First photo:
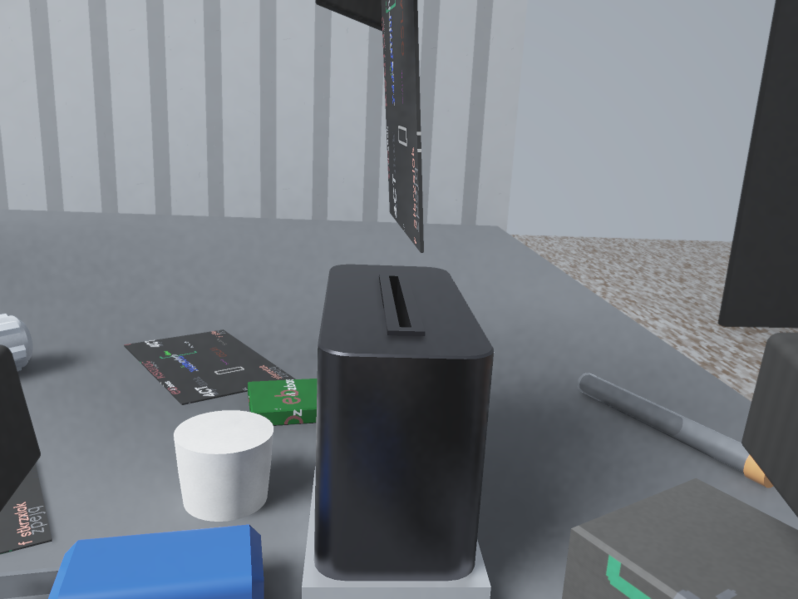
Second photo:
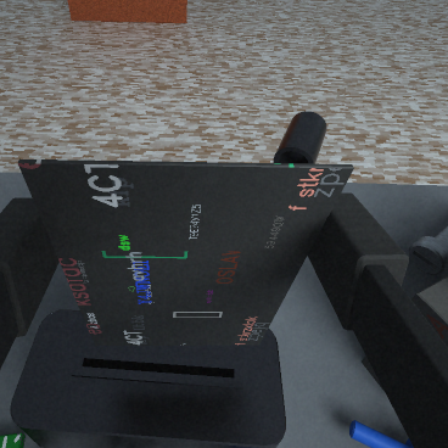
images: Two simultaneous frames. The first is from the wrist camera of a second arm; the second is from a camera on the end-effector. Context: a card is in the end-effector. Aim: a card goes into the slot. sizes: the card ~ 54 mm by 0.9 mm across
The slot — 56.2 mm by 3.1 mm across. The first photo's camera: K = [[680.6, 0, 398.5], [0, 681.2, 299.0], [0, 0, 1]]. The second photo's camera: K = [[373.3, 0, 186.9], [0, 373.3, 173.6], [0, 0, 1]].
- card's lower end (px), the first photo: (404,230)
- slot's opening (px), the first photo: (398,298)
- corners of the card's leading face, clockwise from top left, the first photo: (390,214), (393,214), (422,251), (419,251)
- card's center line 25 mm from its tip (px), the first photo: (401,136)
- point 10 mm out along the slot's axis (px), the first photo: (400,264)
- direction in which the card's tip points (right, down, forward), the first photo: [0.04, 0.95, 0.30]
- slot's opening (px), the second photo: (157,367)
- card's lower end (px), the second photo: (177,344)
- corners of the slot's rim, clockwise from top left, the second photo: (84,357), (234,369), (234,377), (81,366)
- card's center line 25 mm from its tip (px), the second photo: (179,314)
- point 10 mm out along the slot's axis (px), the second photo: (156,356)
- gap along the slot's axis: 21 mm
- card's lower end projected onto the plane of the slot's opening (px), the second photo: (178,369)
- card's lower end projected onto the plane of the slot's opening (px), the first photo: (400,305)
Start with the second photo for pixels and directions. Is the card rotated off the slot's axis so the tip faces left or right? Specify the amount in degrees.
1.2° left
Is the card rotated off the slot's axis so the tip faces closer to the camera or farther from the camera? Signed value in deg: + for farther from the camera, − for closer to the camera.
5.2
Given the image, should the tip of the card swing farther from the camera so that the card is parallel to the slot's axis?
no
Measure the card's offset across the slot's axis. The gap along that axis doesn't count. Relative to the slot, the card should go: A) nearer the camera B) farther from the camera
B
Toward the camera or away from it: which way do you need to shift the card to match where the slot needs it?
Away
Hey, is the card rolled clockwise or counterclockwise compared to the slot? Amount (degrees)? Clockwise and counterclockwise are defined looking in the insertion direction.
4.8° counterclockwise
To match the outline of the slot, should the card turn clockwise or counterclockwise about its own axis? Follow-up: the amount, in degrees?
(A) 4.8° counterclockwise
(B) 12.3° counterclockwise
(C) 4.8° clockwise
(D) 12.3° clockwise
C
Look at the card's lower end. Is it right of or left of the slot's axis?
right
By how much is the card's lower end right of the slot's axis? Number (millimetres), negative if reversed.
7
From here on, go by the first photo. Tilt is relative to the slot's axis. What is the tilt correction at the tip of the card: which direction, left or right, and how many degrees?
Left, 4.8°
